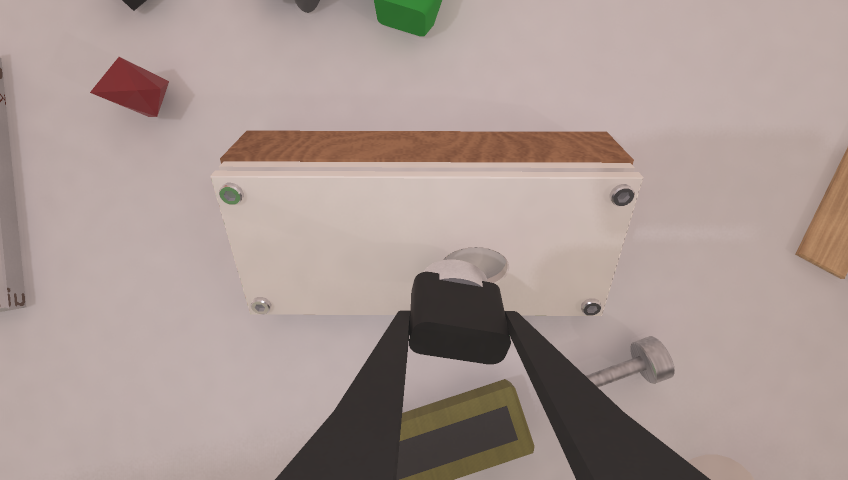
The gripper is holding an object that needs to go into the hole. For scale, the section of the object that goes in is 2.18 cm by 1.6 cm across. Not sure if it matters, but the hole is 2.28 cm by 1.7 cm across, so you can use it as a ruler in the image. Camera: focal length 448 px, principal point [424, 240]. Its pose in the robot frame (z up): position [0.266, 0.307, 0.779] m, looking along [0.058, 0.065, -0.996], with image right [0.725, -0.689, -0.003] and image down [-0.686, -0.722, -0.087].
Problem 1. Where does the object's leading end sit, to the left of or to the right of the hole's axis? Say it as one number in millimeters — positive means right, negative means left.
-6.9
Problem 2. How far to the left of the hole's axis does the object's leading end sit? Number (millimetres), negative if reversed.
6.9
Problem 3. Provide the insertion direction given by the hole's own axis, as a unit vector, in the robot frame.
[0.43, 0.45, -0.78]
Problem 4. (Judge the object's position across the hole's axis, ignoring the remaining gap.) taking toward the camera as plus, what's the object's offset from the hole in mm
+2.5 mm
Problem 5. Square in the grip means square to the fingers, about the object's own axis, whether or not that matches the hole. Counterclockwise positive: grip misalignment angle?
-12.0°
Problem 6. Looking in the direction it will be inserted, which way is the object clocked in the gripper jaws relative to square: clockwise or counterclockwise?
Clockwise
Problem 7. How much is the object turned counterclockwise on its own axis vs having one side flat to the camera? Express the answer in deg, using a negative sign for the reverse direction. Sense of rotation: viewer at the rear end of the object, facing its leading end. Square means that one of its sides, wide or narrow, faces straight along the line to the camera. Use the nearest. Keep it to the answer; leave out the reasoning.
-17.9
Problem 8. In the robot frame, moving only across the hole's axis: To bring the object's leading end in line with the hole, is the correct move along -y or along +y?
-y
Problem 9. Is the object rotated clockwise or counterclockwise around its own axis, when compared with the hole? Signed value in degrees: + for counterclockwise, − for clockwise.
-12.0
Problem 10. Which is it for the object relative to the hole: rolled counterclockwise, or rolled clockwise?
clockwise
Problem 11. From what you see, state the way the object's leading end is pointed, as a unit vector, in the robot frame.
[0.43, 0.45, -0.78]
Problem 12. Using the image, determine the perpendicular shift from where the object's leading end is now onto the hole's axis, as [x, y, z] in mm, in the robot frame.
[4.4, -5.9, -1.0]
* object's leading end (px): [454, 278]
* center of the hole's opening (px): [474, 268]
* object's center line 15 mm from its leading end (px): [457, 310]
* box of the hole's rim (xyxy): [441, 248, 507, 287]
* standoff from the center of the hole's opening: 7.3 mm
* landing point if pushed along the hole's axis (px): [453, 265]
